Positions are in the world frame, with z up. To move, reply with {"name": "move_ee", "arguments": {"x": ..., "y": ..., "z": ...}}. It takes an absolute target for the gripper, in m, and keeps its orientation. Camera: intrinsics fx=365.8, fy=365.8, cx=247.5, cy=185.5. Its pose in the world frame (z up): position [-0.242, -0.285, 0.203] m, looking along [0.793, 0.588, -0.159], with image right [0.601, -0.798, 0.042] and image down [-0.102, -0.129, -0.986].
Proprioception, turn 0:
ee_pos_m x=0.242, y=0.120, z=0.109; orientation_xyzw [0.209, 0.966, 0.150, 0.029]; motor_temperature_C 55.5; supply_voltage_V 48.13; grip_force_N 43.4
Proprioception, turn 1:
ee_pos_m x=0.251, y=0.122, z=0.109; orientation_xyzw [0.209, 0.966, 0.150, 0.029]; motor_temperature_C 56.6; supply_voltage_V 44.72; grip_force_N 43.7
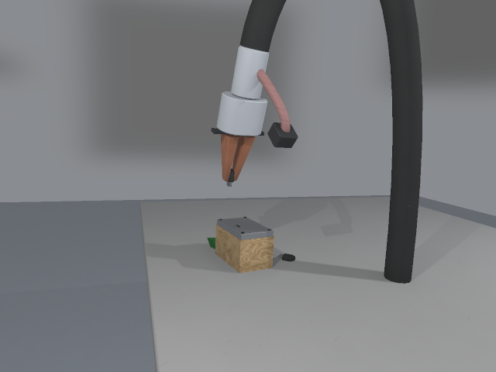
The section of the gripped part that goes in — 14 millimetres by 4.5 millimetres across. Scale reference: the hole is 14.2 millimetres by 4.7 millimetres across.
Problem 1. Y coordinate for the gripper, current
0.122 m
